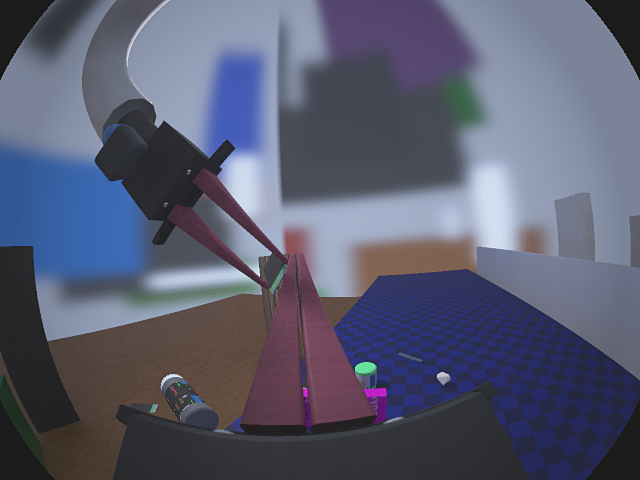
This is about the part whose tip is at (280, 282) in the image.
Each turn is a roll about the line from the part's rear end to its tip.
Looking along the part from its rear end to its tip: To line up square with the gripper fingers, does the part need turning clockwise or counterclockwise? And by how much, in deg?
10° counterclockwise

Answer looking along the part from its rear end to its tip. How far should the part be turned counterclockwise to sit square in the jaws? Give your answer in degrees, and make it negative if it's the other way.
+10

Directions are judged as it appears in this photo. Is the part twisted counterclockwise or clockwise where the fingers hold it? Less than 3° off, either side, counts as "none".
counterclockwise
